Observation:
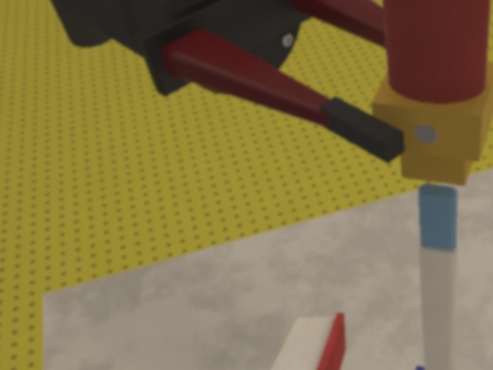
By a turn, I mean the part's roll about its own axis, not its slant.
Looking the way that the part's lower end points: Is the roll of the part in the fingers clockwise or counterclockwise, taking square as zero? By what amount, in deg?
27.4° counterclockwise

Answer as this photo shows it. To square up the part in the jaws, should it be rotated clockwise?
yes

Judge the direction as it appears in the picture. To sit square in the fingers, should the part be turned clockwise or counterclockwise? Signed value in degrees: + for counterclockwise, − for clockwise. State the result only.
-27.4
